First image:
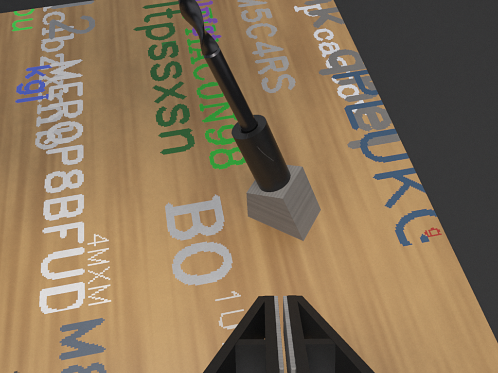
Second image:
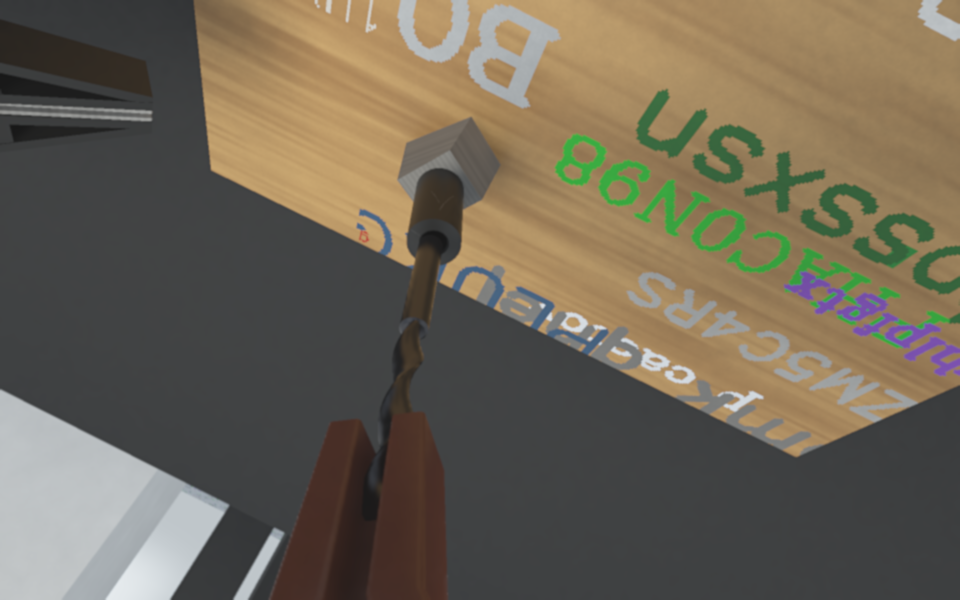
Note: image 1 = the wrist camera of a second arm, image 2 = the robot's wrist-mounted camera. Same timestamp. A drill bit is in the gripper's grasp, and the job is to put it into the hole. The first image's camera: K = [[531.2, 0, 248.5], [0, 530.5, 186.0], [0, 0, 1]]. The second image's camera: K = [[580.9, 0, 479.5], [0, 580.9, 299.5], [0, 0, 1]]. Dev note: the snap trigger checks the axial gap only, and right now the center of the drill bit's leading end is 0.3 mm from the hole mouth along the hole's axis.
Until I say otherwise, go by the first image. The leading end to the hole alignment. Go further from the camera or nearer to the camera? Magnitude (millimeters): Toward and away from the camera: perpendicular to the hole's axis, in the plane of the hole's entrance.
1 mm further
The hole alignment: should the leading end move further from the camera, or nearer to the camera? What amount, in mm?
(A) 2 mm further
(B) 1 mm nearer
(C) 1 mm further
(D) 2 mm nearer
C
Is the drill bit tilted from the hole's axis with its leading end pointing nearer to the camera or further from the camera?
Further
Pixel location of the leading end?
(249, 126)
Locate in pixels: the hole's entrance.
(248, 126)
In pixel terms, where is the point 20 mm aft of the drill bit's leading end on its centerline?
(227, 84)
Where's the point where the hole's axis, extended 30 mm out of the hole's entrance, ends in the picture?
(215, 58)
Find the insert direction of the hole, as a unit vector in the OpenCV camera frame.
[0.36, 0.68, 0.63]
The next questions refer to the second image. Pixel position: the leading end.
(430, 244)
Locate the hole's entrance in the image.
(433, 243)
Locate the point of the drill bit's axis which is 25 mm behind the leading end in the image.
(418, 304)
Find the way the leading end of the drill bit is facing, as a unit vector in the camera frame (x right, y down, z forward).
[0.04, -0.59, 0.80]
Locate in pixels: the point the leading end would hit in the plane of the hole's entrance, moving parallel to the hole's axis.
(431, 243)
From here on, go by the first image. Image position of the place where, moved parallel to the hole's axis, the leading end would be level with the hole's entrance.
(250, 127)
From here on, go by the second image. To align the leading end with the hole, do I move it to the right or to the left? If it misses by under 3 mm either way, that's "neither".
neither
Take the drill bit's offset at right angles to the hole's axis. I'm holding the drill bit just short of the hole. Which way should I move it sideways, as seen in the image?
Right.
